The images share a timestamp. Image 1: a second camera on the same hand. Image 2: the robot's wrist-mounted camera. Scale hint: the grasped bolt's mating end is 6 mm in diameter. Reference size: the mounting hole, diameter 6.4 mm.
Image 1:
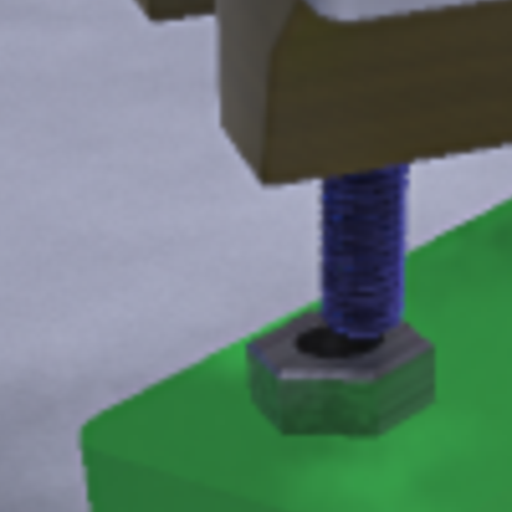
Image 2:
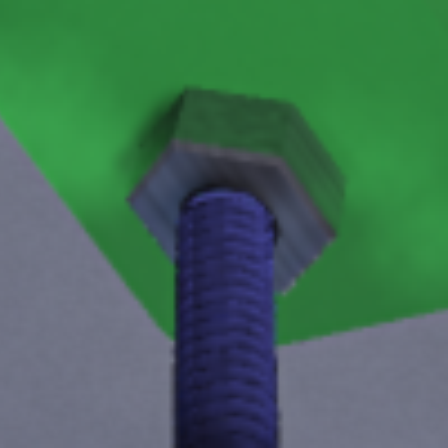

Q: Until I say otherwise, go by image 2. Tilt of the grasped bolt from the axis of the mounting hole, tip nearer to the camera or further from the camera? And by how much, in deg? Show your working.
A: If it were straight, the grasped bolt would be seen about 51° from end-on
It's seen about 50° from end-on
Its tail end leans 51 - 50 = 1° nearer to the camera, so its tip points further from the camera
So: 1° further
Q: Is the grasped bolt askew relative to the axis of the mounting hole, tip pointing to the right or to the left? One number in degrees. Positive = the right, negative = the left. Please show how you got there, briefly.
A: Tip at (223, 222)
10 mm back along its center line: (225, 377)
If it were straight, that would be at (189, 373)
The difference has a component of 35.6 px to the right
At about 18.28 px/mm, that's 35.6 / 18.28 = 1.9 mm
Its tail end leans asin(1.9 / 10) = 11° that way, so its tip points to the left
So: -11
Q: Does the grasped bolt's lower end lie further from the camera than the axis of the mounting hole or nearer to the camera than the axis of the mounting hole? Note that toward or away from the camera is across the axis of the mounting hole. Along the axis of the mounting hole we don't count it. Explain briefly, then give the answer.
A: Image 2: tip at (223, 222), mounting hole at (228, 222)
Image 1: tip at (361, 314), mounting hole at (338, 340)
Let g be the gap along the axis, d the offset away from image 2's camera, and s the offset to the right in image 2
s ≈ -0.3 mm
In image 2 it looks 0.1 mm out along the axis: 0.78 g + 0.63 d = 0.1
In image 1 it looks 1.7 mm across the axis (right is positive): -0.99 d + 0.16 s = 1.7
Solving: g = 1.6 mm, d = -1.8 mm
So: Nearer
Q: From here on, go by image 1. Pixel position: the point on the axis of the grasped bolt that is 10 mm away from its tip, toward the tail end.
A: (364, 186)
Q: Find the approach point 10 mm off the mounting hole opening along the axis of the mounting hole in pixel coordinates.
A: (329, 202)
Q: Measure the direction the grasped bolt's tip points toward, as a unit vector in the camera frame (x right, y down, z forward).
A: [-0.02, 0.71, 0.70]
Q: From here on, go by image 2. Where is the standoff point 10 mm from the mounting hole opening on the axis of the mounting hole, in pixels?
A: (195, 370)
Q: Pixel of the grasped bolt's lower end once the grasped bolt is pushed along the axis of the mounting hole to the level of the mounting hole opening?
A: (228, 201)
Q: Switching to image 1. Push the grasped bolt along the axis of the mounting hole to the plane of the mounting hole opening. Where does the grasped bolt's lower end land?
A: (363, 335)
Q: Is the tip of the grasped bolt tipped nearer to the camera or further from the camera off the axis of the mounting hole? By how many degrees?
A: 11° further
